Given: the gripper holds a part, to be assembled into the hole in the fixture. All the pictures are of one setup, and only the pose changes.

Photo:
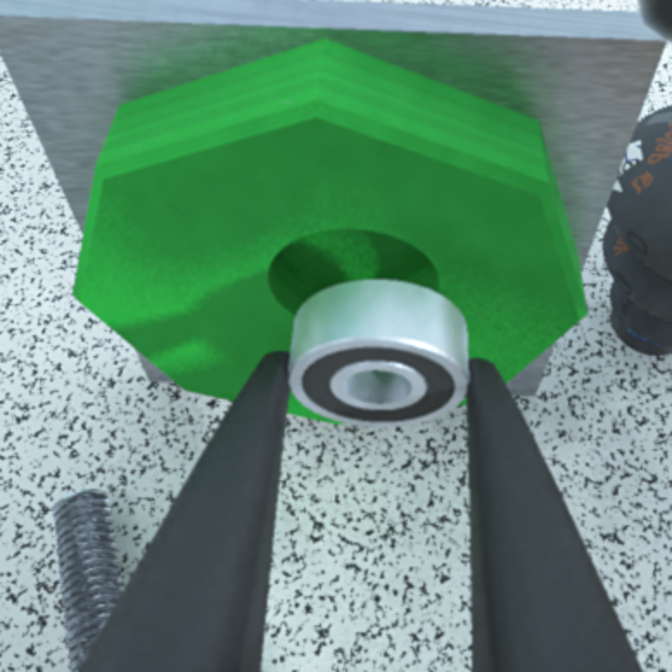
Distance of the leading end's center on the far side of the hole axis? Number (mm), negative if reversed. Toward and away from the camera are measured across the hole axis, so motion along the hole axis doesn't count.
0.8
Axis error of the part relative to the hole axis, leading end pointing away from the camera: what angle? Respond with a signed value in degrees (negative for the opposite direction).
0
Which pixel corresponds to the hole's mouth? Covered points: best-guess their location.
(353, 285)

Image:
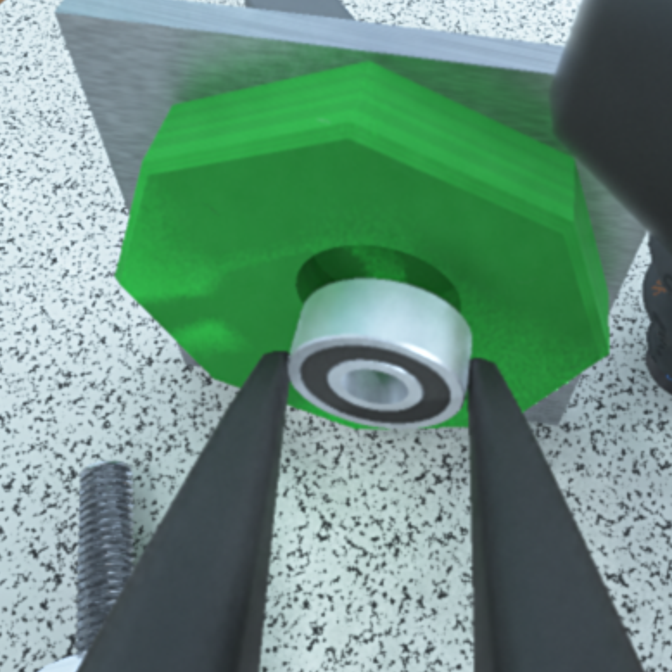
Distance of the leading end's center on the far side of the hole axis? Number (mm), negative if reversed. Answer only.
-2.7
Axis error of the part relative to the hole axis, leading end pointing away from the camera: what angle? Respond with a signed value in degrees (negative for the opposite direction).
0
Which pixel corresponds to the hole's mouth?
(377, 299)

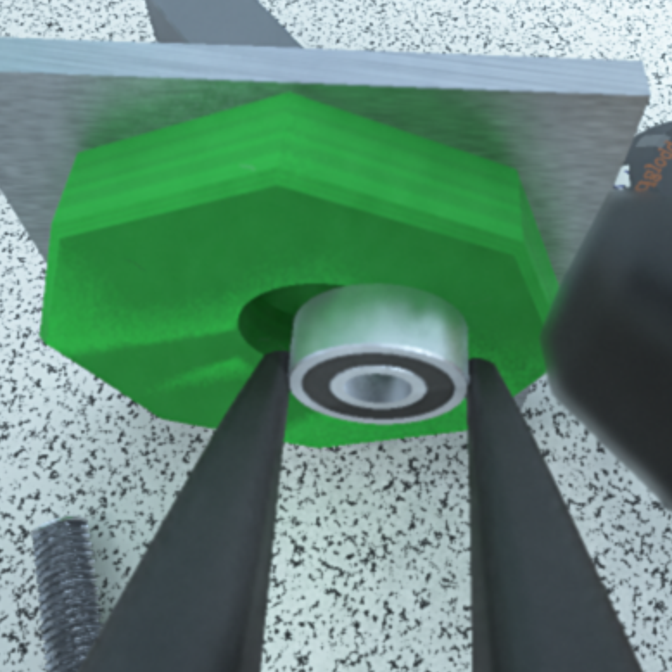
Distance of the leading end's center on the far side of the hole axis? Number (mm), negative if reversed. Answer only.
-1.5
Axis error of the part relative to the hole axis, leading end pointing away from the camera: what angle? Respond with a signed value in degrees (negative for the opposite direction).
0
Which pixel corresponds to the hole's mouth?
(326, 331)

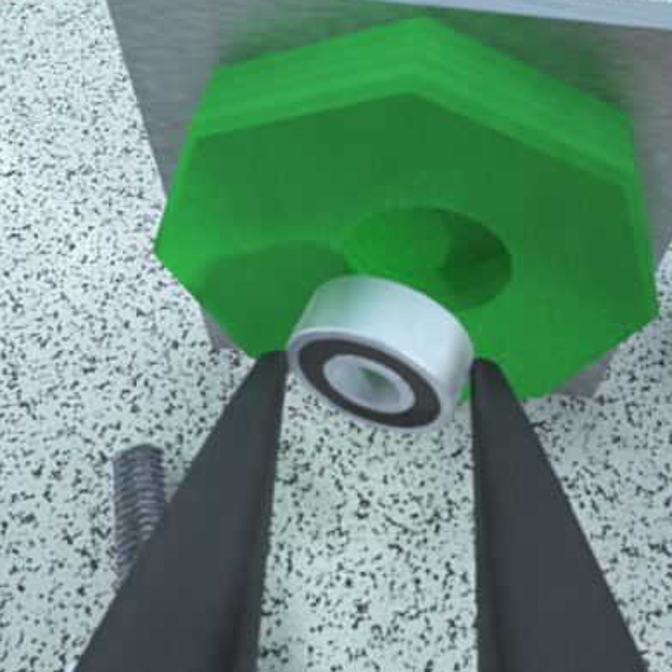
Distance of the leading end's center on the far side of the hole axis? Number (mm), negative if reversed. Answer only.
2.5
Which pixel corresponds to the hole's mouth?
(425, 265)
